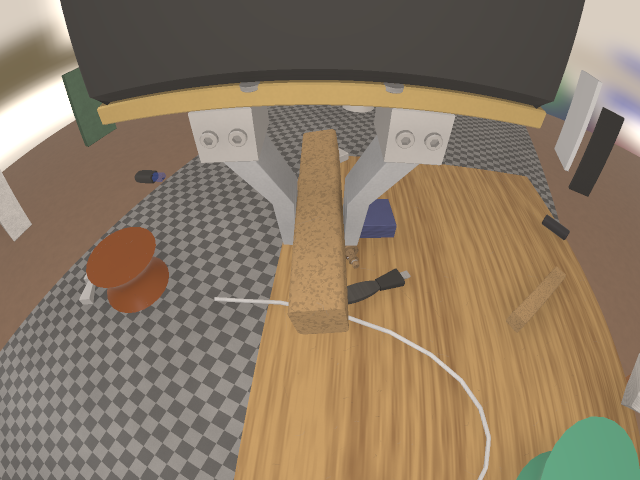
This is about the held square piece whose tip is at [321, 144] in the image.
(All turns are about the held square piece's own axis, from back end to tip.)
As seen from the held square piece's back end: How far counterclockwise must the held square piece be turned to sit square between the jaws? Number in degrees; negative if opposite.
-10

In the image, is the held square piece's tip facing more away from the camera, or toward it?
Away

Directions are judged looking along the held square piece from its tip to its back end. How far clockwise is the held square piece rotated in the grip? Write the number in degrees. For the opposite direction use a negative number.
10
